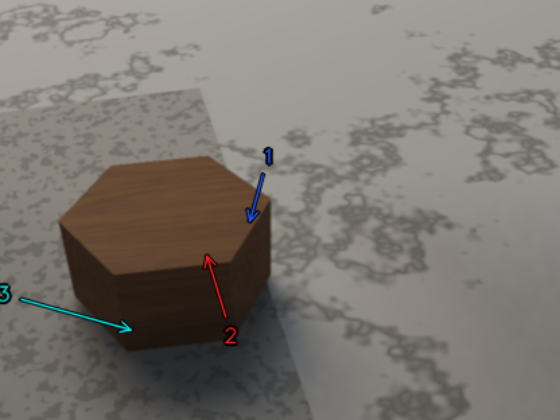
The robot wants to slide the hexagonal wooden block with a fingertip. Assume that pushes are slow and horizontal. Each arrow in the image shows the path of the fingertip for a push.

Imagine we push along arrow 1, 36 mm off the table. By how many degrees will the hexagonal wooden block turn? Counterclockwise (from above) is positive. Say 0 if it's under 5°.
-21
